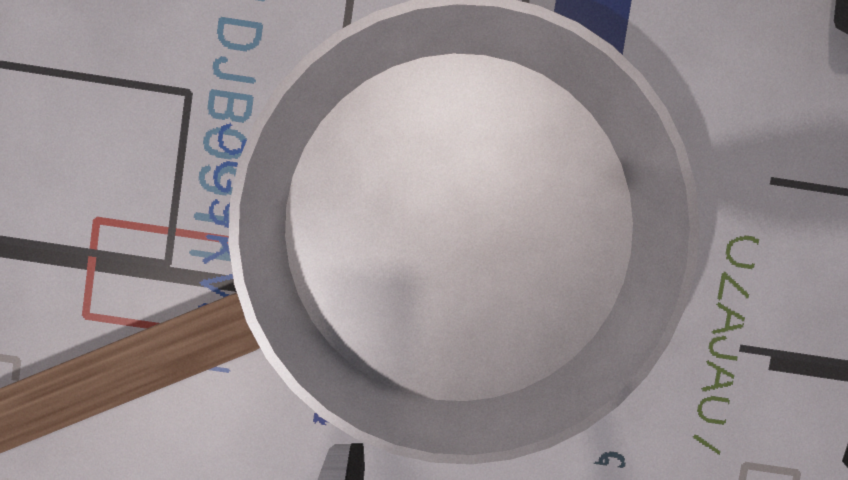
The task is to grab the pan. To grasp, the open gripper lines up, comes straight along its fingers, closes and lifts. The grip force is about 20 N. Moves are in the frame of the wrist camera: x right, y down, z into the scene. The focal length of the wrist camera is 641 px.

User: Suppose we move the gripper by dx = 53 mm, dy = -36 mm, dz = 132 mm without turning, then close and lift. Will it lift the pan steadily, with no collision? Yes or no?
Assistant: No

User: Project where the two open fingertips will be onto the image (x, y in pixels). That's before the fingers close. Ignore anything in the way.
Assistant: [537, 242] and [754, 239]

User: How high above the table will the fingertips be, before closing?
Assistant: 21 mm

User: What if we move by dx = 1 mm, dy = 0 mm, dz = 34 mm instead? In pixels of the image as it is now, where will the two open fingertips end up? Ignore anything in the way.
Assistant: [381, 403] and [747, 398]

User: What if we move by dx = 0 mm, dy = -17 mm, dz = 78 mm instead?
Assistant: [389, 305] and [669, 301]

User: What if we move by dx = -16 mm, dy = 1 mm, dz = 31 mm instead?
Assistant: [303, 412] and [677, 407]
